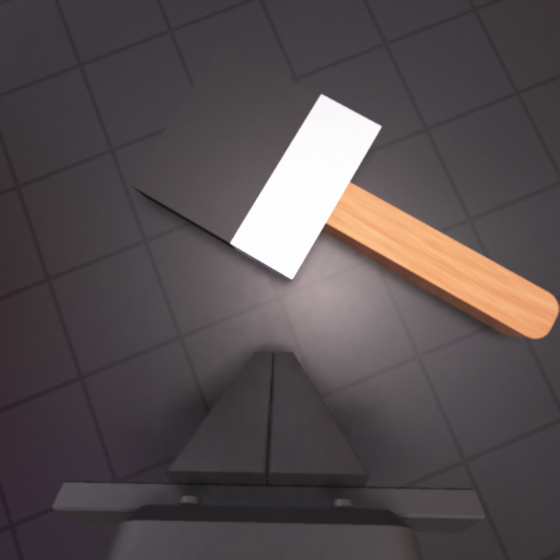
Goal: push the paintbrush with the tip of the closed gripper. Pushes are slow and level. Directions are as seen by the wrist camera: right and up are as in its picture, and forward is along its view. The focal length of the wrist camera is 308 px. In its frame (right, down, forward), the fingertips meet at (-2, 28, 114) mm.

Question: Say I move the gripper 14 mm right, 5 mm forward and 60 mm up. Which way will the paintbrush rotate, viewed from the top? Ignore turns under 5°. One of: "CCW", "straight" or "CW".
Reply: straight

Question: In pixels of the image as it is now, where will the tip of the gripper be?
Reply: (311, 199)

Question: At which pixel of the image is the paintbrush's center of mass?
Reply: (311, 194)

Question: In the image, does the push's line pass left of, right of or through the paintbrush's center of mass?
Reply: Through it

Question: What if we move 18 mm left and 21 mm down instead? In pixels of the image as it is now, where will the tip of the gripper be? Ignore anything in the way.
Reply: (224, 413)
